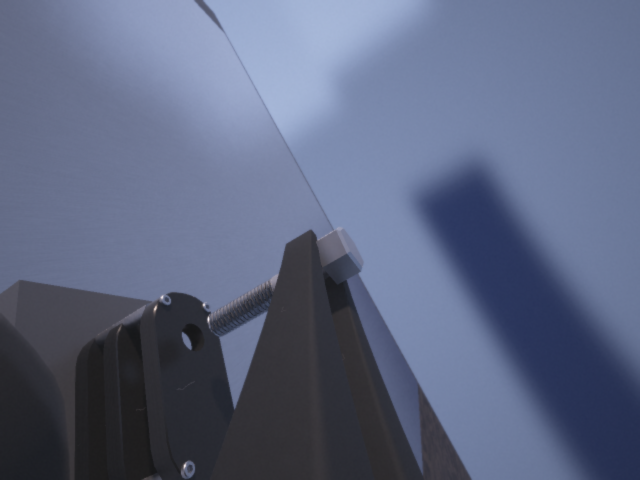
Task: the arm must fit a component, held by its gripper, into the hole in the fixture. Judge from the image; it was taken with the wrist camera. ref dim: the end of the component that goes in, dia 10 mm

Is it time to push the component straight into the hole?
Yes. It's lined up and straight, so guide it straight in.

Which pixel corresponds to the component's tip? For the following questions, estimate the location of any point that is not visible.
[216, 325]

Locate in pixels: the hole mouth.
[193, 337]

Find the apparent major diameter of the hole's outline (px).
29

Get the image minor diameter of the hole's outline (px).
21

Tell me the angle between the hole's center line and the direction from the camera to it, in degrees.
50

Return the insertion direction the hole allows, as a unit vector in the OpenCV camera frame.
[-0.84, 0.49, 0.24]

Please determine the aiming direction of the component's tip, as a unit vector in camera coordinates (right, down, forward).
[-0.83, 0.50, 0.24]

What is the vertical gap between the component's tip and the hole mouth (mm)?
12

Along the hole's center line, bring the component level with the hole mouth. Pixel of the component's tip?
[193, 337]

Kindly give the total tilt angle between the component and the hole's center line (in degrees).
1
